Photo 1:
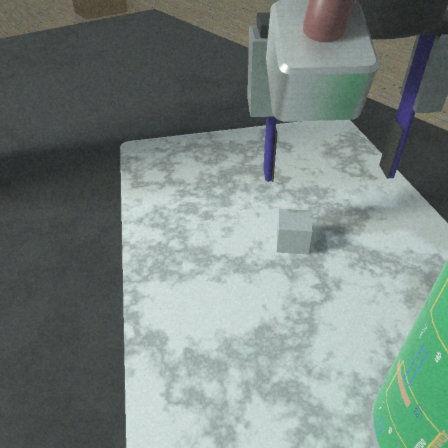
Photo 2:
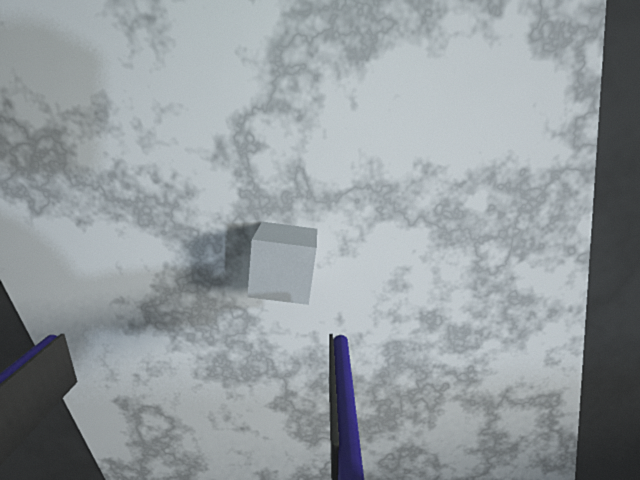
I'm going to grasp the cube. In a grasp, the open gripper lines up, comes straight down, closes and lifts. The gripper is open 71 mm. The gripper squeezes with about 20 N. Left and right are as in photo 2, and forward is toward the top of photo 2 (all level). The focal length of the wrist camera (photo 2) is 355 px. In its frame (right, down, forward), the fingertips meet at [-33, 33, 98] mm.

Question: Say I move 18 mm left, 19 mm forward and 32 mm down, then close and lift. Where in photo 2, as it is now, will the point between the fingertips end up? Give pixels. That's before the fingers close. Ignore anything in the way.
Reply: [171, 252]

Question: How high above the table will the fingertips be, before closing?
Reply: 16 mm

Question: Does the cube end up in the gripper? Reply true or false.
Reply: false

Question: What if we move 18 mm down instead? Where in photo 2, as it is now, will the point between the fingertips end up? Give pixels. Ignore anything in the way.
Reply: [218, 322]

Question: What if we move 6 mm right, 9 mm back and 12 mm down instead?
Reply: [235, 356]

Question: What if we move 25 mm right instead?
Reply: [289, 358]

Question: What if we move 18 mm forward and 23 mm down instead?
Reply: [216, 265]

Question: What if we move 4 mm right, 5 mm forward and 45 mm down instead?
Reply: [246, 273]

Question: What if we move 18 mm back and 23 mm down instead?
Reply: [226, 358]
